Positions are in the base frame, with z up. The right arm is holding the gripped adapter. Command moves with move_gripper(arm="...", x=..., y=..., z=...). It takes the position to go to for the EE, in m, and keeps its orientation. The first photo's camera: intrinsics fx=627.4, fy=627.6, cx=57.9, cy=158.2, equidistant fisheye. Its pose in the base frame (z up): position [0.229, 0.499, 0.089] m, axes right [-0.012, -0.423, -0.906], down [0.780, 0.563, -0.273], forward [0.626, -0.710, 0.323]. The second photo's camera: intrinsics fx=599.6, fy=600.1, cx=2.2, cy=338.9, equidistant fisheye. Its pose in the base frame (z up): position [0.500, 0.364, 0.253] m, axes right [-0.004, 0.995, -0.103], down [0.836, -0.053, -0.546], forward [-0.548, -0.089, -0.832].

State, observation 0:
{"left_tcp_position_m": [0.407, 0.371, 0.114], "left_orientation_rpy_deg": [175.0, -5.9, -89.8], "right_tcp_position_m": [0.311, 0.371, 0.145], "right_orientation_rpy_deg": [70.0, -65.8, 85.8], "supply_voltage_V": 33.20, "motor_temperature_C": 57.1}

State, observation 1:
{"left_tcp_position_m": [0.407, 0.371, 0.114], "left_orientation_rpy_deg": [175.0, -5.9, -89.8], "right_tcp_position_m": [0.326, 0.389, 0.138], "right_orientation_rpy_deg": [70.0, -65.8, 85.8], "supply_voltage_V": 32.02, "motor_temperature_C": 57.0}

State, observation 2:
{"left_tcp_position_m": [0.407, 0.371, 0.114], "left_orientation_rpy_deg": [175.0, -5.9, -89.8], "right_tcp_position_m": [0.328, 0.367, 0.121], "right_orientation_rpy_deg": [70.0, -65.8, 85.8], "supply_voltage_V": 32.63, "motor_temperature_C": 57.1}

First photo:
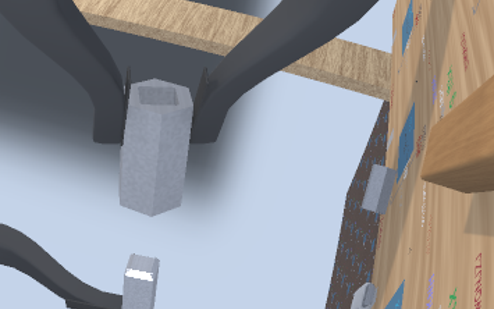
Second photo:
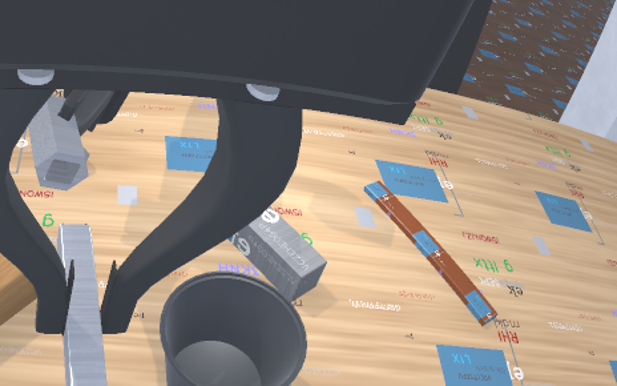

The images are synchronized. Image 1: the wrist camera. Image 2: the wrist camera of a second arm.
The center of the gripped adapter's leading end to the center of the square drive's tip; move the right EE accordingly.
move_gripper(arm="right", x=0.354, y=0.369, z=0.120)

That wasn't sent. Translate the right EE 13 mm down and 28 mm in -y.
move_gripper(arm="right", x=0.328, y=0.339, z=0.108)

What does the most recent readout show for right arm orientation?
[70.0, -65.8, 85.8]
